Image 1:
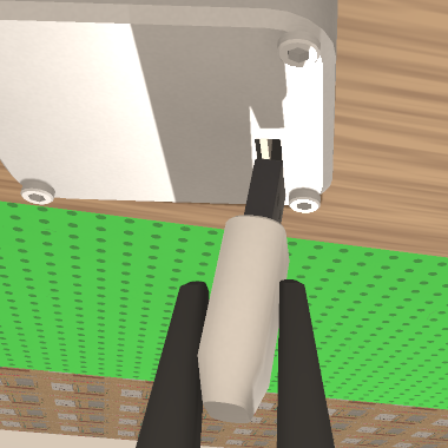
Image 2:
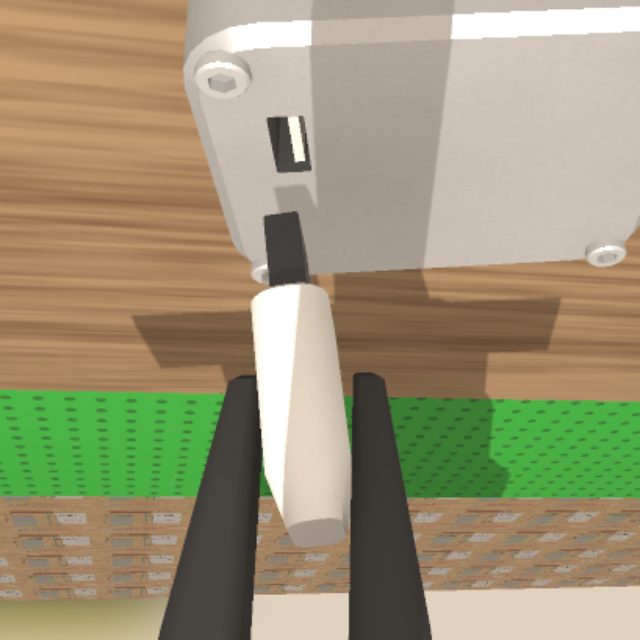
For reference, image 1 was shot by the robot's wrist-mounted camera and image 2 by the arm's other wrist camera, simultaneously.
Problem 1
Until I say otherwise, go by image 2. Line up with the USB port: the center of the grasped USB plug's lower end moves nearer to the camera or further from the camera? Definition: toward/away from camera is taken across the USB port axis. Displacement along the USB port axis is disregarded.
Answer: Nearer

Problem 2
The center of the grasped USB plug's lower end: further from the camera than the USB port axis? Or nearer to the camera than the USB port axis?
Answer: Further

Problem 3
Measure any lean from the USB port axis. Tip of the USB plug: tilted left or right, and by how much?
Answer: Left by 5°

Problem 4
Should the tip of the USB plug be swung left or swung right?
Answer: It should be swung right.

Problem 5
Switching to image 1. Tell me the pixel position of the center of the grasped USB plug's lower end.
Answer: (271, 177)

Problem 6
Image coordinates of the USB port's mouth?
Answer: (269, 156)

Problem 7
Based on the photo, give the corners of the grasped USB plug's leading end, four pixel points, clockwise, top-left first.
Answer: (255, 157), (282, 159), (286, 195), (261, 193)

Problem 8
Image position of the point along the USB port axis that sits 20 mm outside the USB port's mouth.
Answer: (261, 255)

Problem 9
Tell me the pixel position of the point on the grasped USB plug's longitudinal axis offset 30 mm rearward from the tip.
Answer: (239, 348)

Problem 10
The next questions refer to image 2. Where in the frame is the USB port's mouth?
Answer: (289, 145)

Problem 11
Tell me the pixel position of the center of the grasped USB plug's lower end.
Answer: (285, 236)

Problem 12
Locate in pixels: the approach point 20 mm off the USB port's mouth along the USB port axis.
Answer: (290, 279)

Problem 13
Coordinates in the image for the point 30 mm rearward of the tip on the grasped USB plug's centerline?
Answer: (308, 452)

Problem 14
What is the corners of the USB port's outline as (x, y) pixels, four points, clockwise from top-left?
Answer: (265, 117), (303, 115), (311, 171), (277, 173)

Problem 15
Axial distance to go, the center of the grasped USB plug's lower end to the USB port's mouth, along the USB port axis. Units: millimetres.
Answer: 9.0 mm

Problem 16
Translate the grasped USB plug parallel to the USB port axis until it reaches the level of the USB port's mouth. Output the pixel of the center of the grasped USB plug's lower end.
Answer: (285, 180)

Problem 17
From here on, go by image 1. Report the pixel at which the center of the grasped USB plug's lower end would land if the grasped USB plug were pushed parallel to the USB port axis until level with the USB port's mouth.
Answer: (274, 133)
